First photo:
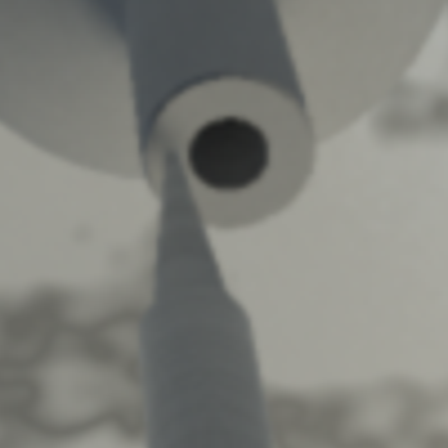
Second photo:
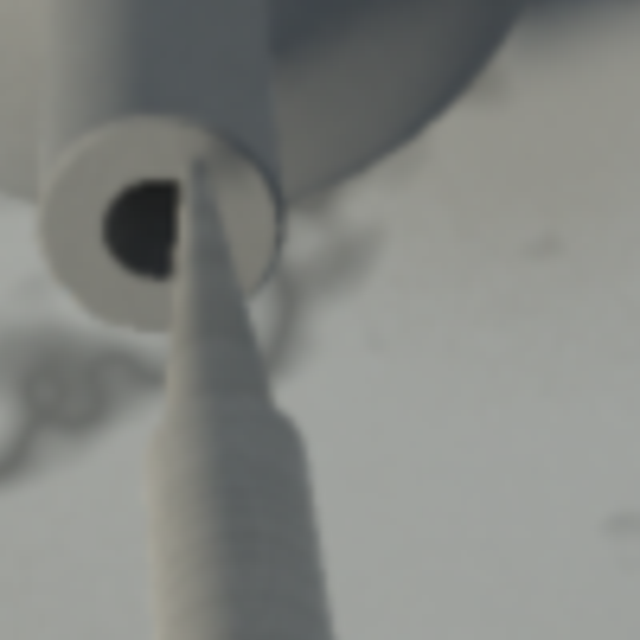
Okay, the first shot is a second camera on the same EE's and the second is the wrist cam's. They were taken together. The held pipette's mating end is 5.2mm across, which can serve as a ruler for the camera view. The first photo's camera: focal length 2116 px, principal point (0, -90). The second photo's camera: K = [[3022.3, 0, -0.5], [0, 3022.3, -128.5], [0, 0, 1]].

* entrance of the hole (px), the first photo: (228, 154)
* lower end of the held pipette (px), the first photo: (171, 156)
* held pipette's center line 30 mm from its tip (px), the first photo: (200, 373)
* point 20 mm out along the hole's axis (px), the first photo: (258, 297)
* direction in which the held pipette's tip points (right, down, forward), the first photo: [0.02, -0.30, 0.95]
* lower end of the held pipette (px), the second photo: (194, 165)
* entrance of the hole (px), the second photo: (159, 229)
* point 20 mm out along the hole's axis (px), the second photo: (161, 455)
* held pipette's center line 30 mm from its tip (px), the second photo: (231, 523)
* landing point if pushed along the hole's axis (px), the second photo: (194, 164)
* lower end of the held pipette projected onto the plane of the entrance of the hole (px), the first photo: (171, 155)
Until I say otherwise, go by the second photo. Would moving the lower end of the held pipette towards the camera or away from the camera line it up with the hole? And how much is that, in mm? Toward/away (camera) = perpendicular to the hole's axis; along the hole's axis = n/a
away, 4 mm
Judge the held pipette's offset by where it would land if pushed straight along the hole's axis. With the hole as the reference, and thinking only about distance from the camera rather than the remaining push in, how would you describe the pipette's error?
Closer to the camera than the target
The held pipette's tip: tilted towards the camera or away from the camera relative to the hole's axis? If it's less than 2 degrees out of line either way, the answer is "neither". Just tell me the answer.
neither
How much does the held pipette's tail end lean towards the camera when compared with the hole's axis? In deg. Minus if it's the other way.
0
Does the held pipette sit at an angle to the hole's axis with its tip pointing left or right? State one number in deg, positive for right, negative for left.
-2
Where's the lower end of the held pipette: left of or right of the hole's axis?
right
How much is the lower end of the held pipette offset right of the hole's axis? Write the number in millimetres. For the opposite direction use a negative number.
2
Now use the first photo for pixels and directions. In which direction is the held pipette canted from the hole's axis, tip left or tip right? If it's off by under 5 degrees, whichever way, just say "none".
none
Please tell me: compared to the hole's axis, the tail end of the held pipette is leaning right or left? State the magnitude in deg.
0 degrees
